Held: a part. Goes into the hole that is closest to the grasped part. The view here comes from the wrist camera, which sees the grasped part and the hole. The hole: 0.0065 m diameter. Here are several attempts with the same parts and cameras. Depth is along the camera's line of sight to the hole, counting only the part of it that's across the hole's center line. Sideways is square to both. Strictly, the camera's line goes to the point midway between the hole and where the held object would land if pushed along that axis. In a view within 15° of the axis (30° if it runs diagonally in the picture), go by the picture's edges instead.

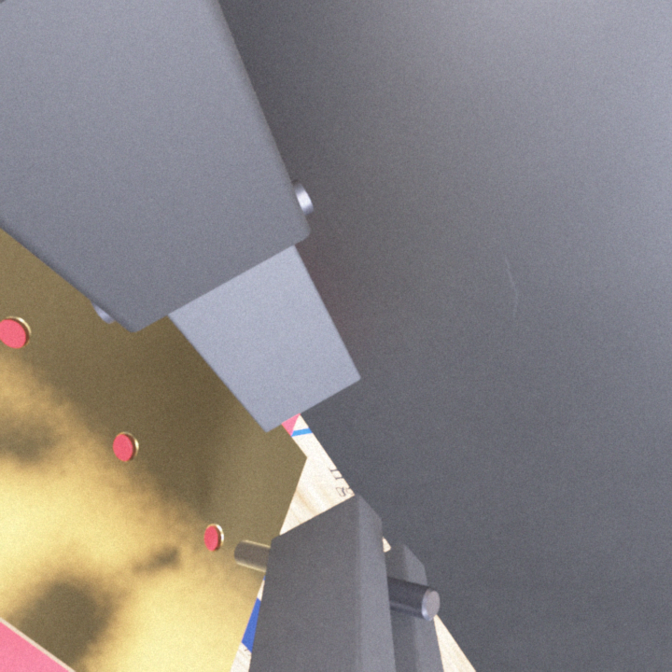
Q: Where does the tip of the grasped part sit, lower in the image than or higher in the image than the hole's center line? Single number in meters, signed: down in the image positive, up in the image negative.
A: 0.0042

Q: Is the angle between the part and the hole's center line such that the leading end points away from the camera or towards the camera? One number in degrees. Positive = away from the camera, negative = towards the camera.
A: 10
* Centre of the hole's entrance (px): (213, 537)
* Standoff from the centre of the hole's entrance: 0.0121 m

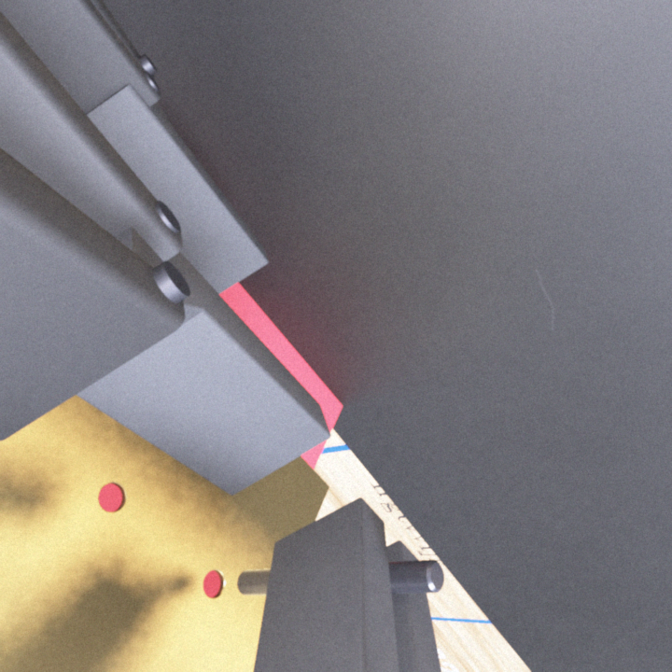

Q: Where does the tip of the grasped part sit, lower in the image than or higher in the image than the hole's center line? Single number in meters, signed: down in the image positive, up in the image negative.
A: 0.0000

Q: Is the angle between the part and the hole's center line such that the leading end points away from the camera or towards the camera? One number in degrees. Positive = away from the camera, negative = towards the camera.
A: 0
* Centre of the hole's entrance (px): (214, 583)
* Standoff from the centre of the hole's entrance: 0.0119 m

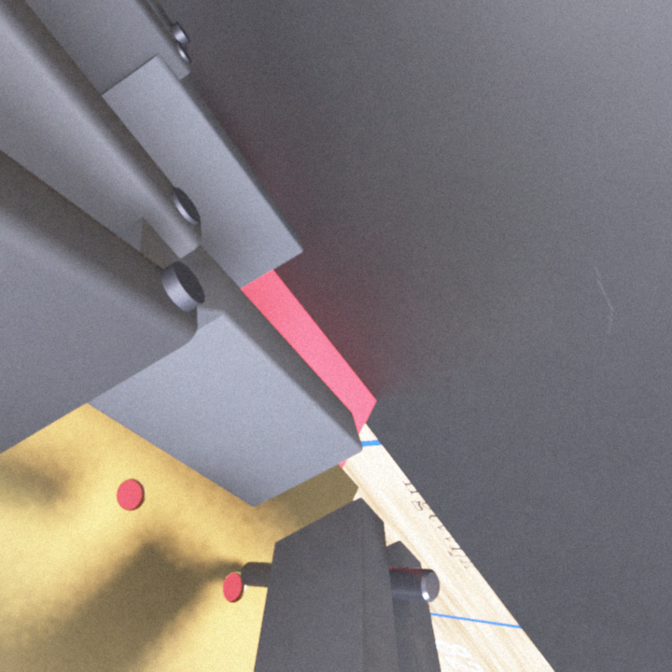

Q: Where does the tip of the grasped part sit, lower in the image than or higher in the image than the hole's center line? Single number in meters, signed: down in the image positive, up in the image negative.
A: -0.0032

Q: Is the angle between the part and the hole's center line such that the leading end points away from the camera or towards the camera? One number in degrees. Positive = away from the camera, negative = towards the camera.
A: 0
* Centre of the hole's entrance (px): (234, 587)
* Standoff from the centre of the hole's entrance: 0.0024 m

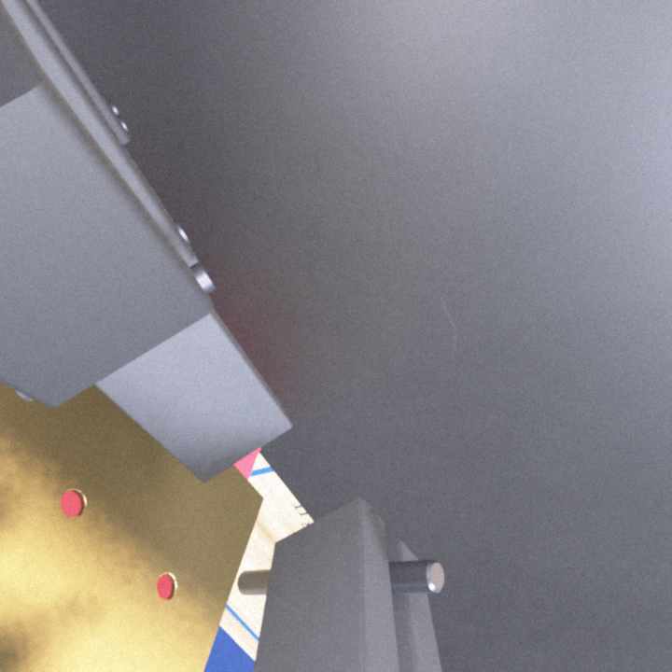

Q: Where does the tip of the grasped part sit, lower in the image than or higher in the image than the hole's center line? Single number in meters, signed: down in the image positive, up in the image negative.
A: 0.0029

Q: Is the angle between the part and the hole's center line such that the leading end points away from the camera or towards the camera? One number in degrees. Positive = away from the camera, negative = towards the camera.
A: 11
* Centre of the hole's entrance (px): (166, 586)
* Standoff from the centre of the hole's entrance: 0.0287 m

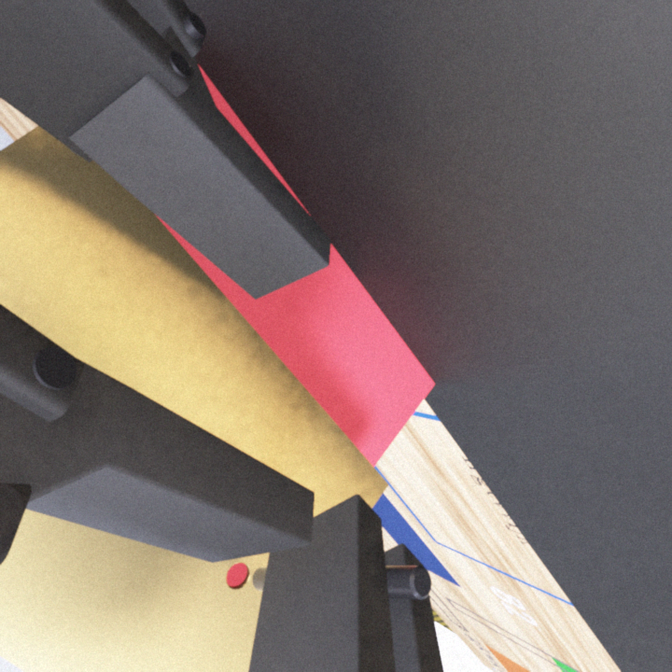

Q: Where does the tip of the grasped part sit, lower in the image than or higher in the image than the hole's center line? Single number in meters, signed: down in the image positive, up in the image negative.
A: -0.0028
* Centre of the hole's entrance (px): (238, 575)
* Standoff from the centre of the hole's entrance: 0.0090 m

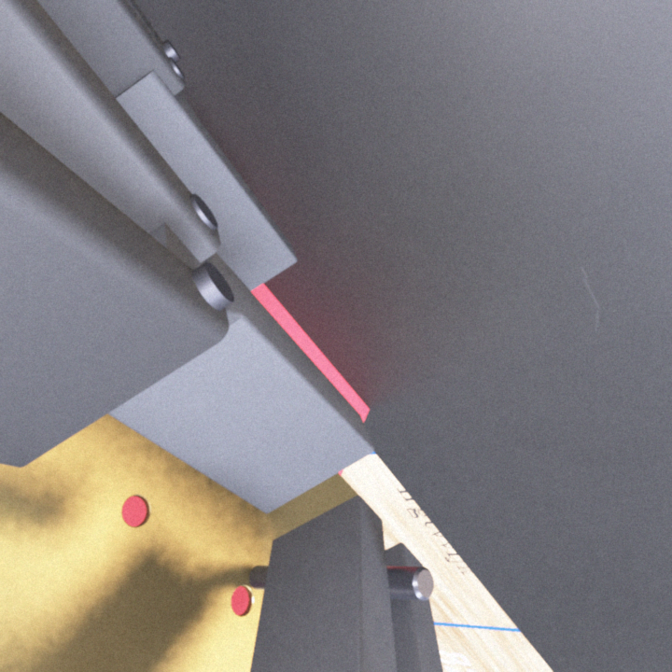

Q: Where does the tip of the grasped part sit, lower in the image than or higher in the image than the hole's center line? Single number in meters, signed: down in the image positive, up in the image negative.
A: -0.0051

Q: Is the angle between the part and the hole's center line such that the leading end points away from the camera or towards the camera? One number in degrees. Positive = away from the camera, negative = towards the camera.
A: 6
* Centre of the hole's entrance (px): (242, 600)
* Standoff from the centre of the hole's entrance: 0.0010 m

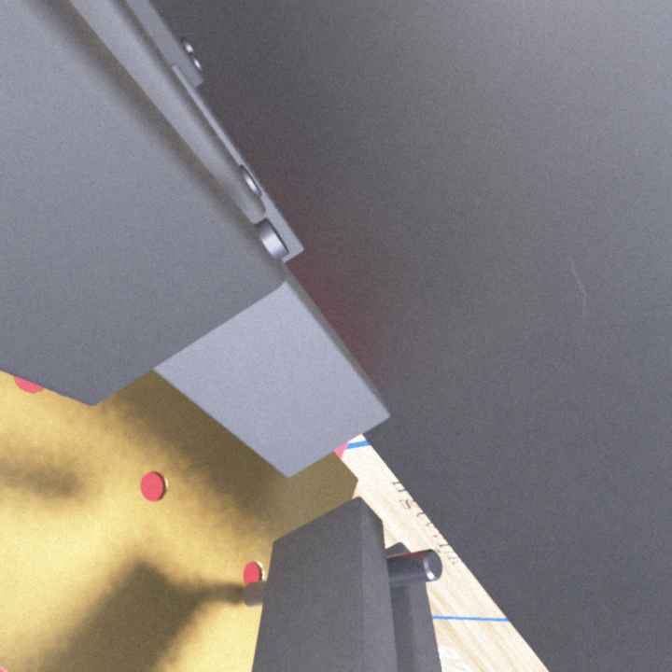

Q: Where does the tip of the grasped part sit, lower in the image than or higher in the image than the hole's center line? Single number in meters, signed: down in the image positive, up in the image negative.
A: 0.0044

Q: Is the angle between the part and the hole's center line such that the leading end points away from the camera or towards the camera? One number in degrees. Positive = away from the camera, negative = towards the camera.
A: 3
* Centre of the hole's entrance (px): (253, 575)
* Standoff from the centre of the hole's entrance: 0.0021 m

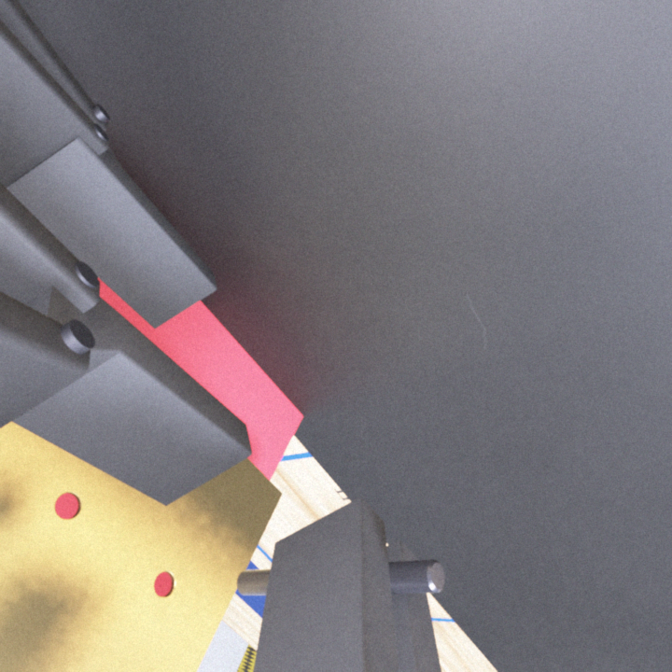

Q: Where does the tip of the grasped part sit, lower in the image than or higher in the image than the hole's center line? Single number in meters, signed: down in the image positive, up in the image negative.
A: 0.0004

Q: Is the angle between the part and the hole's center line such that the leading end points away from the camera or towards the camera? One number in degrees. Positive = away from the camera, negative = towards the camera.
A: 0
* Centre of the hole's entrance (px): (164, 584)
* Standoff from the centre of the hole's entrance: 0.0340 m
